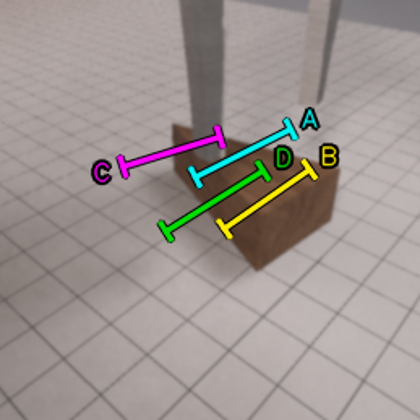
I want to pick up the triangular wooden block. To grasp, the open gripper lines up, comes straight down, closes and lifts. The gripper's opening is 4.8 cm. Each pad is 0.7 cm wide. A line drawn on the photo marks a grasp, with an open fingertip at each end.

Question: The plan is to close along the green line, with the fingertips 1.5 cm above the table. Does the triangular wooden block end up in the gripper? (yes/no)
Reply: no
